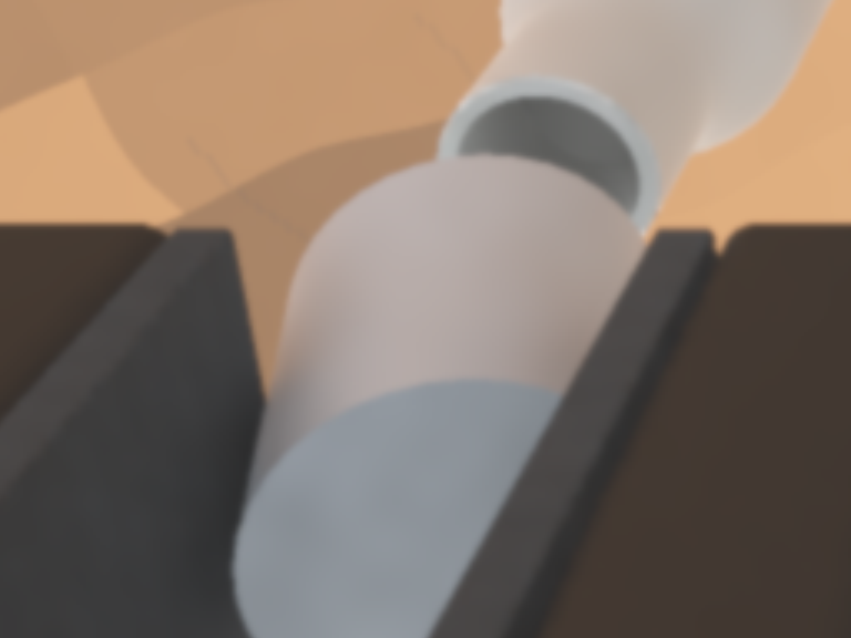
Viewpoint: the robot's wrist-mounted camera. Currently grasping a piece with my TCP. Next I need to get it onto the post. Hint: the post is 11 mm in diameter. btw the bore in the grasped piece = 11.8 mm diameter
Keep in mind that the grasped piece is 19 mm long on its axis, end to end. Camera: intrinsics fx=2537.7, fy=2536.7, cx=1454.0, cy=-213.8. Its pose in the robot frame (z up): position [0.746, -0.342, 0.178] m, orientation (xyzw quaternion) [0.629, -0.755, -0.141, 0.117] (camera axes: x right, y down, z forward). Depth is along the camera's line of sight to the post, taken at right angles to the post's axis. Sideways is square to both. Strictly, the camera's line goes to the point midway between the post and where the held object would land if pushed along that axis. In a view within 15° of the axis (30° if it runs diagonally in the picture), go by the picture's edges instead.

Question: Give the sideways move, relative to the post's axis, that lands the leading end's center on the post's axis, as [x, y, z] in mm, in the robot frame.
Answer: [1.3, -0.4, 0.0]
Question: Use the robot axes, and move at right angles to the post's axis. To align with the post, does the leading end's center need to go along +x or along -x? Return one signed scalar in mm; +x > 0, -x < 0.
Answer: 1.3
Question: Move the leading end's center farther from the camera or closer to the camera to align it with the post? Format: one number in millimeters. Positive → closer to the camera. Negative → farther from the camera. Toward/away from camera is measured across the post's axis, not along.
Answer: 1.2
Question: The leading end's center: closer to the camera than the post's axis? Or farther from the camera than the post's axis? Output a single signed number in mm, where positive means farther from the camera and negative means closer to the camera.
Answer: 1.2
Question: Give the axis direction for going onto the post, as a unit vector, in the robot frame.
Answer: [0.00, 0.00, -1.00]
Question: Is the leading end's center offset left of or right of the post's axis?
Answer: right
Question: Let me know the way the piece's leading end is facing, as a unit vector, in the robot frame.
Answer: [0.04, 0.30, -0.95]
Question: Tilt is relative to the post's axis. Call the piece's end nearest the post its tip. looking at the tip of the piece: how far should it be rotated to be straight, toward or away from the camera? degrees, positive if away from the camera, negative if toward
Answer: -11.3°
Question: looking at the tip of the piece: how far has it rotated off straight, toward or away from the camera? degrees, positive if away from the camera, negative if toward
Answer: +11.3°
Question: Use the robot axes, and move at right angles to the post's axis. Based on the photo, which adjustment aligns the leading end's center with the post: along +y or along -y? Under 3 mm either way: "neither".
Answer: neither
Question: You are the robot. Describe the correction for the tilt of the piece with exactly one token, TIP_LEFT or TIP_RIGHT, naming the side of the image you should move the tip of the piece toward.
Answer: TIP_RIGHT
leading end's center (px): (478, 308)
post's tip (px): (548, 176)
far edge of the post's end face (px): (496, 255)
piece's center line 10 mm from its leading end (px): (468, 428)
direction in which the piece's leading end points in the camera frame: [-0.30, -0.33, 0.90]
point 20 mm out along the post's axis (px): (389, 417)
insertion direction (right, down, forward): [0.00, -0.36, 0.93]
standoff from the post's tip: 9.7 mm
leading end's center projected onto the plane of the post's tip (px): (548, 200)
